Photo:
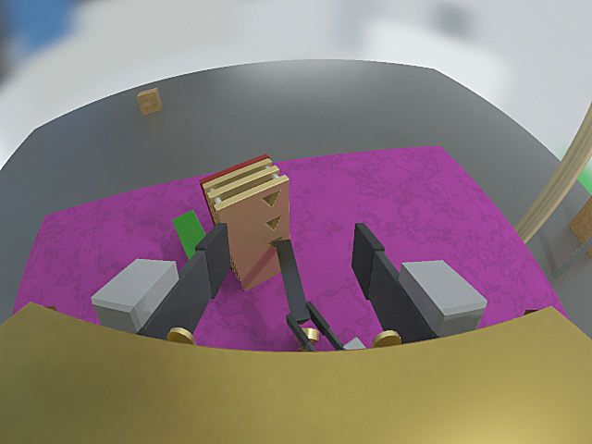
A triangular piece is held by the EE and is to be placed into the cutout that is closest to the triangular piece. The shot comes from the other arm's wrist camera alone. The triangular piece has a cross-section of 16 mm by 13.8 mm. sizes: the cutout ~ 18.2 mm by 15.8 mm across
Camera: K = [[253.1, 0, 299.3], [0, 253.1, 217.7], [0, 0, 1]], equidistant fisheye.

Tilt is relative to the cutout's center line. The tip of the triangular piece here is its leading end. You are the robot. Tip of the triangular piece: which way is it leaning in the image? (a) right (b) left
a
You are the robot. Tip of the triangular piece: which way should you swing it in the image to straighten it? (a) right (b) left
b
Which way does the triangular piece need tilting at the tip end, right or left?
Left
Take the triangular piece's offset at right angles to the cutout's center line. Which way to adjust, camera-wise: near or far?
Near.
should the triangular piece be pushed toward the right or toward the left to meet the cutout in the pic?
toward the left
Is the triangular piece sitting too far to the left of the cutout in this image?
No
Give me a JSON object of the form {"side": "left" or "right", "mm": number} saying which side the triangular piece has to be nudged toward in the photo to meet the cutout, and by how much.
{"side": "left", "mm": 6.6}
